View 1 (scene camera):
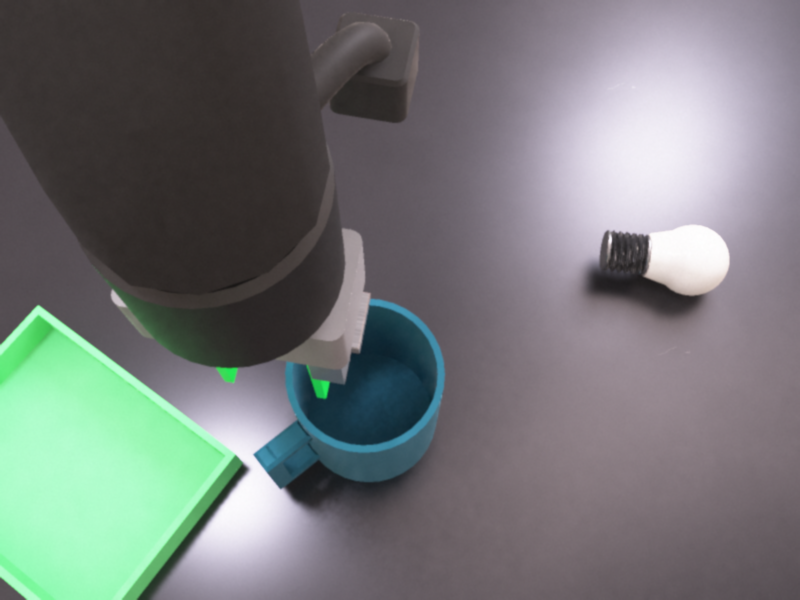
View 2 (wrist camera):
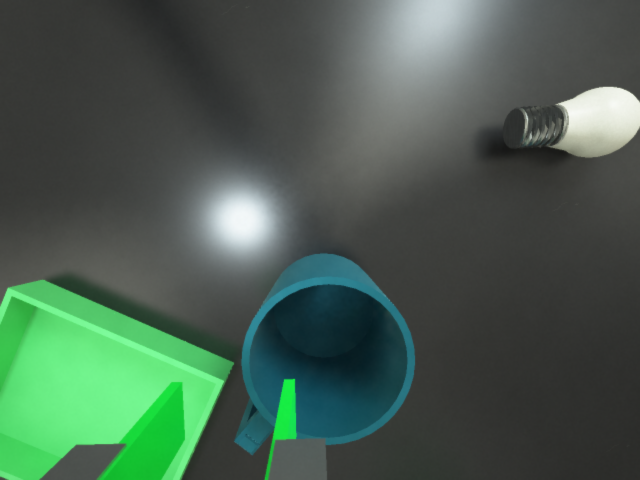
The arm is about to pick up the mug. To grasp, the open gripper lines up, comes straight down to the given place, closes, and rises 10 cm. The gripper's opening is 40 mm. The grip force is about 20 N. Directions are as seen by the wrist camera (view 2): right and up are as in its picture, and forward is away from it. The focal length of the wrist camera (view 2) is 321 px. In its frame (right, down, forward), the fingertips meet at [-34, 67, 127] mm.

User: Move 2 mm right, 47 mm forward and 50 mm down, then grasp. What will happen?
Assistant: A finger catches its edge, and pushes it aside.

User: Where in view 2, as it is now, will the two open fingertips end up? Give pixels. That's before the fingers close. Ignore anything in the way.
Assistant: [224, 457] and [297, 455]

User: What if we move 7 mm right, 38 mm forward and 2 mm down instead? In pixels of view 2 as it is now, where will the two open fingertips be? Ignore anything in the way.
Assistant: [227, 375] and [305, 373]

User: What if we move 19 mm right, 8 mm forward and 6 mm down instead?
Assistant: [237, 414] and [332, 411]

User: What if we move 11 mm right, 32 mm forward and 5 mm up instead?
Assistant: [232, 365] and [313, 363]

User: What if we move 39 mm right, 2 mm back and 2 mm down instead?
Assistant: [280, 417] and [382, 415]
